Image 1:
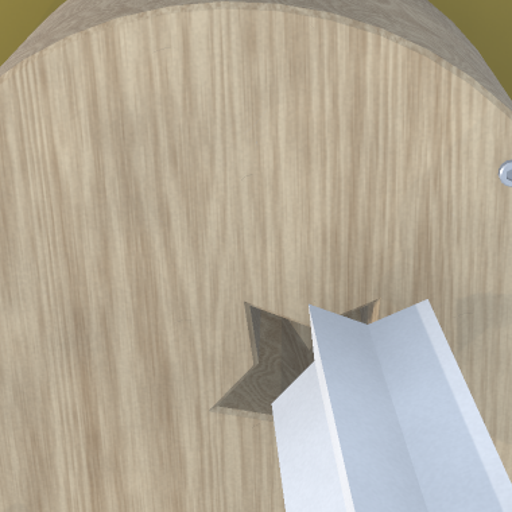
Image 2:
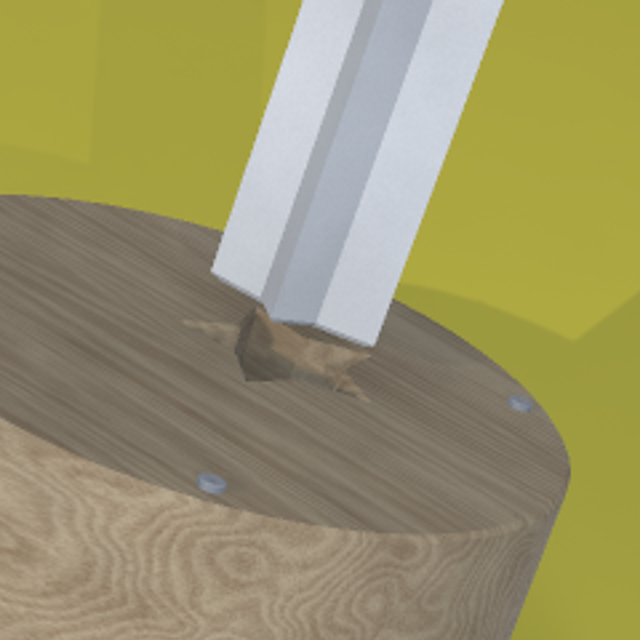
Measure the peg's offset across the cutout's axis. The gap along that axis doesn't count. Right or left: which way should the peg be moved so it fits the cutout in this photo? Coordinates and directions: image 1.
left
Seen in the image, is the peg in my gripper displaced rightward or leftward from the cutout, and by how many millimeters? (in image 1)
Rightward, 10.9 mm
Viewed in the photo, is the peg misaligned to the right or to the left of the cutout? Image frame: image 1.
Right
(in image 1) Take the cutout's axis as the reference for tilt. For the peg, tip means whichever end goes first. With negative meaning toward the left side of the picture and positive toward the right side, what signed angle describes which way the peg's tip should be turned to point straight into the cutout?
+5°
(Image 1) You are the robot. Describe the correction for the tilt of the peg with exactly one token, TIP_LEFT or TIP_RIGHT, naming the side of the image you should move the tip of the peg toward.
TIP_RIGHT
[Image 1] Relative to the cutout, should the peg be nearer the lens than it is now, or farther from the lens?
Farther
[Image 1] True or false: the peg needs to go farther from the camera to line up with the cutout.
True
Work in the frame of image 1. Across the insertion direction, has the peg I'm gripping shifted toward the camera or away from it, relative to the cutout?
It has shifted toward the camera.
